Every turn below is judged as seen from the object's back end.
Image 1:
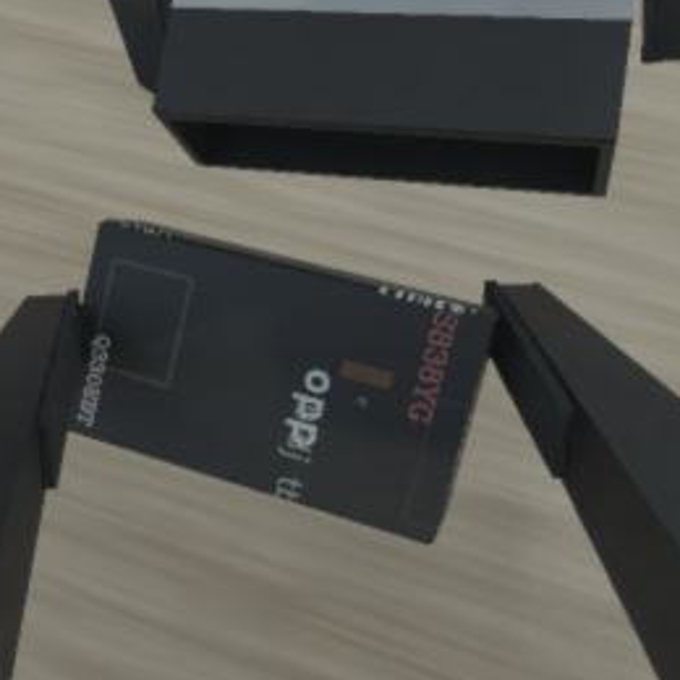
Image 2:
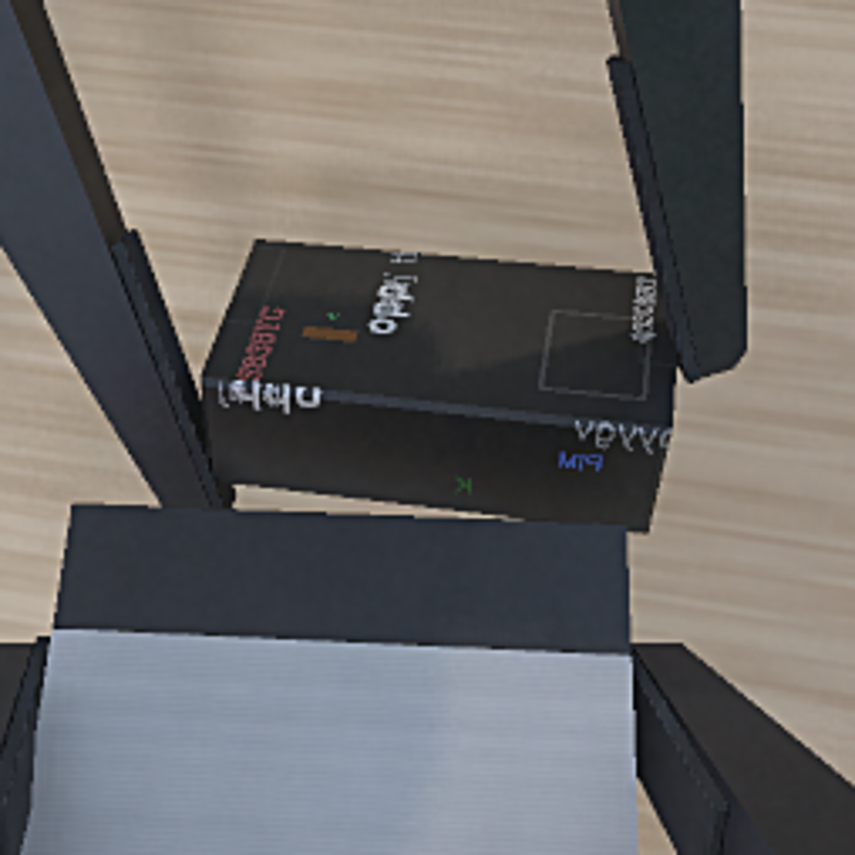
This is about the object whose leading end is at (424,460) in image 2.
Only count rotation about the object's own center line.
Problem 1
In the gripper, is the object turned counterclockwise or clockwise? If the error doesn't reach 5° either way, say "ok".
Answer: counterclockwise
